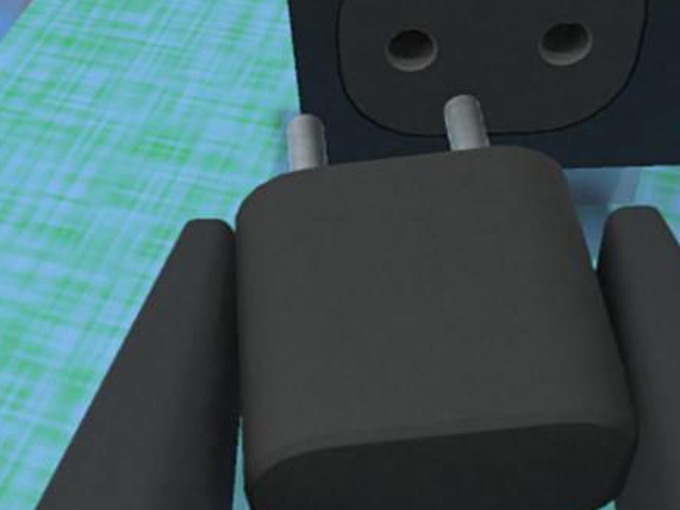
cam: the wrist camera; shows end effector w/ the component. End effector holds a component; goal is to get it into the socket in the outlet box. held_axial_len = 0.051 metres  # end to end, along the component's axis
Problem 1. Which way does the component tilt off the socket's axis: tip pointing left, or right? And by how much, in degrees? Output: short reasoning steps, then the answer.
Tip at (382, 115)
50 mm back along its center line: (440, 480)
If it were straight, that would be at (381, 484)
The difference has a component of 59.5 px right
At about 10.71 px/mm, that's 59.5 / 10.71 = 5.6 mm
Its rear end leans asin(5.6 / 50) = 6° that way, so its tip points left
Answer: left, 6°

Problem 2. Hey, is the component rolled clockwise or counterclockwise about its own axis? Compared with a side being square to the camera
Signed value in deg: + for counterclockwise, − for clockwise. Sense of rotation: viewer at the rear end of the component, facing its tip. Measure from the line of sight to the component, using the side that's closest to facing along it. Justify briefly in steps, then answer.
Across its tip, its midline runs from (287, 127) to (478, 104)
Square to the camera, that would run from (288, 133) to (478, 98)
So it's rolled about 5° clockwise
Answer: -5

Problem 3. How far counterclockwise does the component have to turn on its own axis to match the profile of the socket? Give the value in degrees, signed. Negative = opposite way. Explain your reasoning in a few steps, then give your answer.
Across its tip, its midline runs from (287, 127) to (478, 104)
Matched to the socket, that would run from (287, 126) to (478, 104)
So it's rolled about 1° counterclockwise
Answer: -1

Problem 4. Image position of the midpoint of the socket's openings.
(487, 47)

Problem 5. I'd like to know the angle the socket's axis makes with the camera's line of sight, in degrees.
39°

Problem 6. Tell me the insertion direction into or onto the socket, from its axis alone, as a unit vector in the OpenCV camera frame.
[0.05, -0.82, 0.57]

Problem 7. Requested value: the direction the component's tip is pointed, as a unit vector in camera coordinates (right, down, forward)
[-0.06, -0.82, 0.58]

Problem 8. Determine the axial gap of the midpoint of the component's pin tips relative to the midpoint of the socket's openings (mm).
10.6 mm

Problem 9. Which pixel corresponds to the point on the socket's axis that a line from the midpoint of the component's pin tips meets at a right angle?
(492, 105)

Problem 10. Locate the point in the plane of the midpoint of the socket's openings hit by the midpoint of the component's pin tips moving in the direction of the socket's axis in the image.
(382, 57)

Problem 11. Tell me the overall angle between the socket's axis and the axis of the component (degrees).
6°

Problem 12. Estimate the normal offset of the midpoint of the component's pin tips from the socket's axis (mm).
13.1 mm
